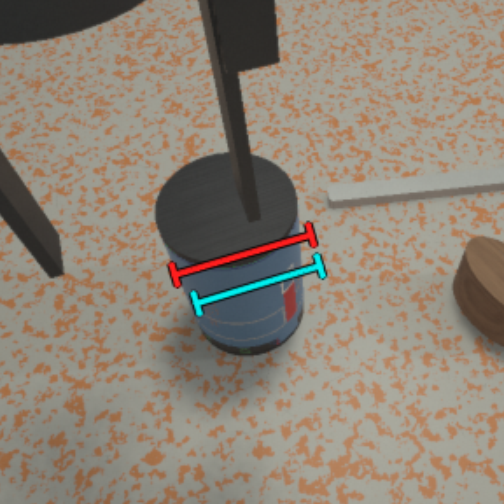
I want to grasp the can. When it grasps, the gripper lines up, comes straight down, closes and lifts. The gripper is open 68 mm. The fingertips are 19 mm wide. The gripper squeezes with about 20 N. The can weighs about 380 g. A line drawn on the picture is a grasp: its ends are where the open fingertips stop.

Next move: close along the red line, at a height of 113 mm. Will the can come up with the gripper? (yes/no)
no
